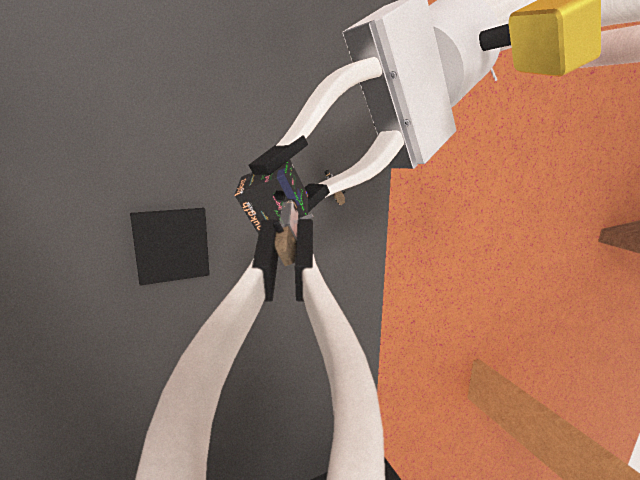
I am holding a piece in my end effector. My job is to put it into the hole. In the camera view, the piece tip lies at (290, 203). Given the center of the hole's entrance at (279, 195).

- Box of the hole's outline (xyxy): [273, 190, 285, 200]
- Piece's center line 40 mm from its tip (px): (286, 245)
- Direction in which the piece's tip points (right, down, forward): [-0.03, -0.51, 0.86]
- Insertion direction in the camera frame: [-0.02, -0.55, 0.84]
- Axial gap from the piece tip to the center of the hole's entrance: 12.1 mm
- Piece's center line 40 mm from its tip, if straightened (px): (286, 248)
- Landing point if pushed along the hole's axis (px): (291, 193)

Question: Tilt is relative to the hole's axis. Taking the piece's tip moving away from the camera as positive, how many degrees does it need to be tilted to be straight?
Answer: -2°

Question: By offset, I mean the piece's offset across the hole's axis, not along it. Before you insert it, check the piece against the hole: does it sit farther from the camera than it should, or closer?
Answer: Closer

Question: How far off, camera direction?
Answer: 2.6 mm too close to the camera.

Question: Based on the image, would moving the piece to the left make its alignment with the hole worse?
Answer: No

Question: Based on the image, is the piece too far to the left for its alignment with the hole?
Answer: No
